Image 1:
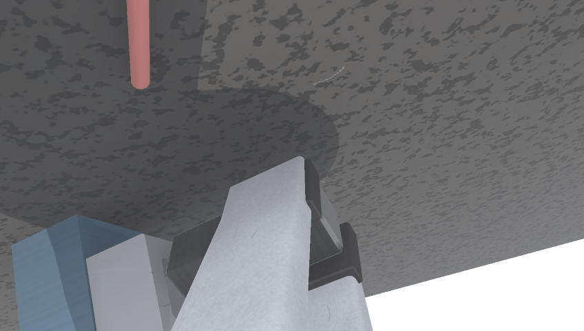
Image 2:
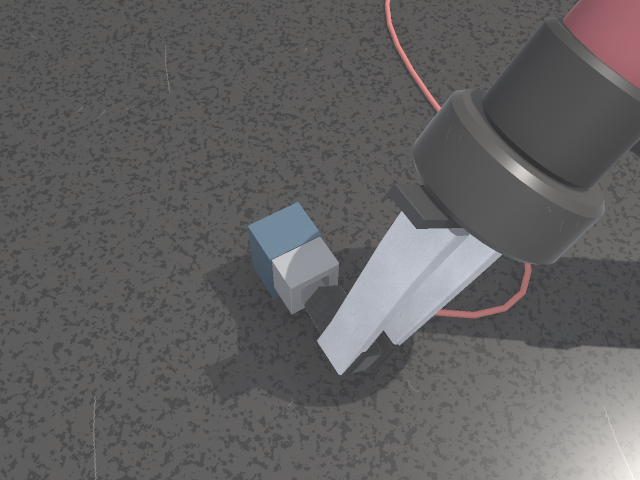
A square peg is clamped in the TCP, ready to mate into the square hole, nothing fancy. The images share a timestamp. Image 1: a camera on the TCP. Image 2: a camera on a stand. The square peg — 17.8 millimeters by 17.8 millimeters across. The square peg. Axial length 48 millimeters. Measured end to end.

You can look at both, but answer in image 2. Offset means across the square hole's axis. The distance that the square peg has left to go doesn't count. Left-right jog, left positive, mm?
1.6 mm

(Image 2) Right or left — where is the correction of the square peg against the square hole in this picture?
Left

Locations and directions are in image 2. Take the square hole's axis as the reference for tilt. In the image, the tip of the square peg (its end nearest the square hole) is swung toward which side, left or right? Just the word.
right

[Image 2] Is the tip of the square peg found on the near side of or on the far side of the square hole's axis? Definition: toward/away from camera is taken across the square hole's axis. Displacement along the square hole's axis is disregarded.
Far side

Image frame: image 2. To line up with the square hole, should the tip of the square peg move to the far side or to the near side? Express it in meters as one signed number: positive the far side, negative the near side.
-0.0042

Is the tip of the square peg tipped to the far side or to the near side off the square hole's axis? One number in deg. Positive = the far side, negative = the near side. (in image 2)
-1

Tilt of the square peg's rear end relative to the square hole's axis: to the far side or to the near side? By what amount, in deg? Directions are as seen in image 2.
Far side, 1°
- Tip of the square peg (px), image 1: (183, 274)
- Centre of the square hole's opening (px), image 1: (184, 289)
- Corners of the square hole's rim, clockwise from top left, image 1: (160, 256), (194, 264), (206, 320), (173, 318)
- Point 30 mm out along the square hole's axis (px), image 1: (270, 254)
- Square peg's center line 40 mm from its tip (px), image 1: (302, 222)
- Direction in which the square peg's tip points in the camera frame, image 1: [-0.89, 0.41, 0.21]
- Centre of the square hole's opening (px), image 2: (315, 289)
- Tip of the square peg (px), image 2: (321, 293)
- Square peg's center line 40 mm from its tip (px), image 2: (356, 351)
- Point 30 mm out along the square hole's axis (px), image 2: (343, 331)
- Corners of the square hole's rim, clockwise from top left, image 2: (300, 289), (329, 274), (328, 290), (301, 304)
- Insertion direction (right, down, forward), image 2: [-0.51, -0.72, 0.46]
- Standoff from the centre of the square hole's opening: 0.0025 m
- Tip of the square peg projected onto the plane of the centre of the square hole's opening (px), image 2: (319, 290)
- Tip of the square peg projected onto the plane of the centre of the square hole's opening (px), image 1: (176, 277)
